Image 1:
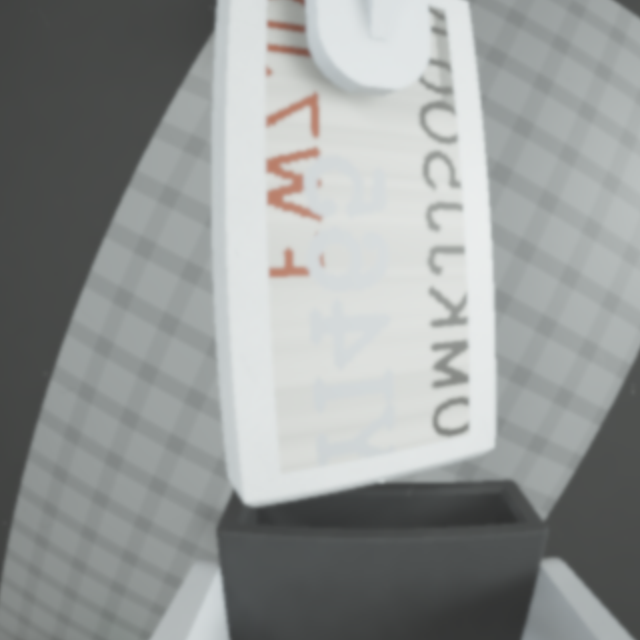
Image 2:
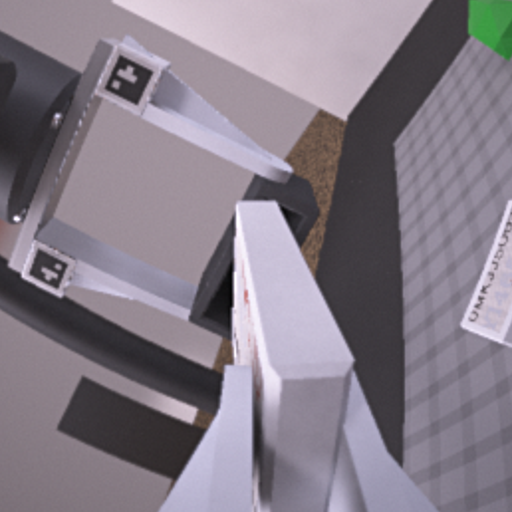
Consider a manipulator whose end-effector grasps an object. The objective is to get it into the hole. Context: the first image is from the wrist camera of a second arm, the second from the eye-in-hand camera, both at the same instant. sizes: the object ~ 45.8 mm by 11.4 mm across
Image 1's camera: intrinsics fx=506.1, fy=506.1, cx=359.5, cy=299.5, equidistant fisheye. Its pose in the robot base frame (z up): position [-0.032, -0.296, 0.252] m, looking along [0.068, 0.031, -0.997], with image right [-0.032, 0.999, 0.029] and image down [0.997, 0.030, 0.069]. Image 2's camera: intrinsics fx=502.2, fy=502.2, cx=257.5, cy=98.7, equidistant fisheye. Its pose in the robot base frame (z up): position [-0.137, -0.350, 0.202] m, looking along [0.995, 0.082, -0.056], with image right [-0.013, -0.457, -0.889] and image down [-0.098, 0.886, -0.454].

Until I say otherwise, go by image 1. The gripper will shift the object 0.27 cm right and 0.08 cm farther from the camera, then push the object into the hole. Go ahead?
No. Tilt the object's tail end 5° right and 5° closer to the camera, pivoting on its tip. Roll it 25° clockwise, as seen from its tail end. Then make that move, and push it straight in.
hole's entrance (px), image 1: (383, 507)
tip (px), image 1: (369, 473)
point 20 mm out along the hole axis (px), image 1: (388, 401)
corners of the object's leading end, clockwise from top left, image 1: (239, 487), (455, 444), (482, 454), (253, 506)
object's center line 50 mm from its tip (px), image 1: (356, 174)
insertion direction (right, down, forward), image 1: [-0.03, 0.99, 0.11]
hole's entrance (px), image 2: (251, 270)
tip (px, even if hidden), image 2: (253, 271)
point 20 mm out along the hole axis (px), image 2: (249, 298)
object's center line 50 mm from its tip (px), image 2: (271, 359)
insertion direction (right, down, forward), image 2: [0.02, -0.08, 1.00]
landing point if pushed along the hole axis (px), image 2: (253, 262)
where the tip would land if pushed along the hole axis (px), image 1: (367, 509)

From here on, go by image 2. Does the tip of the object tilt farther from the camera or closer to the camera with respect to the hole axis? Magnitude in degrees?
farther, 2°
